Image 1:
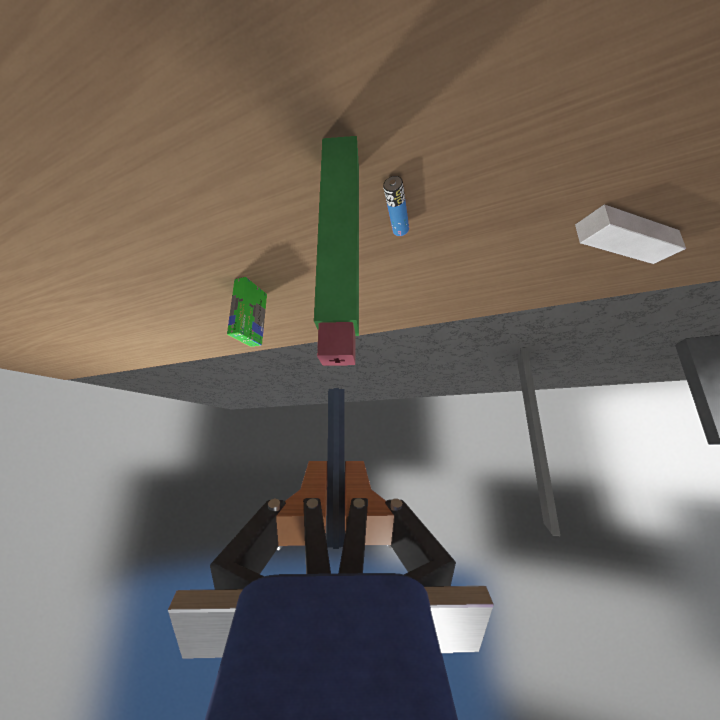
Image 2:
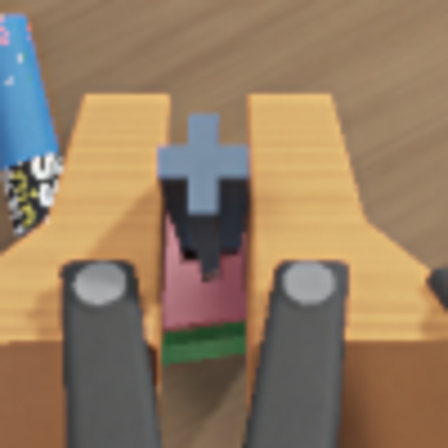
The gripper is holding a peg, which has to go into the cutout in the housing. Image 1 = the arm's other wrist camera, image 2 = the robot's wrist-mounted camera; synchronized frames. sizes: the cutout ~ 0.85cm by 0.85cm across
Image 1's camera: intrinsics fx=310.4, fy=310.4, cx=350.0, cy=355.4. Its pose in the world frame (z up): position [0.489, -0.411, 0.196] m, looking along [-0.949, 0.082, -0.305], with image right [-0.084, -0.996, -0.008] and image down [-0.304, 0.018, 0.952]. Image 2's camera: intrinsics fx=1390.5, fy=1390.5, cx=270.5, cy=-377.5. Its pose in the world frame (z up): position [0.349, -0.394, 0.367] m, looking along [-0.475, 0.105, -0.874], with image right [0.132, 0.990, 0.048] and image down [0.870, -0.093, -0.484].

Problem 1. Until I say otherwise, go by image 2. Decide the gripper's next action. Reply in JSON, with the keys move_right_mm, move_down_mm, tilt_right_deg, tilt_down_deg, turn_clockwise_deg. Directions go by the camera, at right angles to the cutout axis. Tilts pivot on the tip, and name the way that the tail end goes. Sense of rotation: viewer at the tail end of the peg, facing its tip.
{"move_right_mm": 0.0, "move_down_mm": -0.1, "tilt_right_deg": 1, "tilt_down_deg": 0, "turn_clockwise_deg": -7}
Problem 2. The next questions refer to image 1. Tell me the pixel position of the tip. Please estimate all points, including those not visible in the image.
(336, 389)
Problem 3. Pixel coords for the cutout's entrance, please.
(336, 360)
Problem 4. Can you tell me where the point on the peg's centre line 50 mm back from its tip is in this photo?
(336, 494)
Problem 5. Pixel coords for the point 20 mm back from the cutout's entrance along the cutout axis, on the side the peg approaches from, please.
(336, 397)
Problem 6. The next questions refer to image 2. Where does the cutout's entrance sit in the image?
(209, 248)
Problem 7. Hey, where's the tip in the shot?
(210, 238)
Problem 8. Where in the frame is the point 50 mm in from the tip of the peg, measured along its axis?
(206, 192)
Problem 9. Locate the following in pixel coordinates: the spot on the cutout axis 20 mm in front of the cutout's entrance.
(210, 234)
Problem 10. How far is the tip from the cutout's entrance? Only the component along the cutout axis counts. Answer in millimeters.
15.8 mm
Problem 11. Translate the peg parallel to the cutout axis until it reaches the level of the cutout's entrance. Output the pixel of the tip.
(209, 249)
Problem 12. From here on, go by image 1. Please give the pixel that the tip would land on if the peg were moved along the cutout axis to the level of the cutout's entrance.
(336, 360)
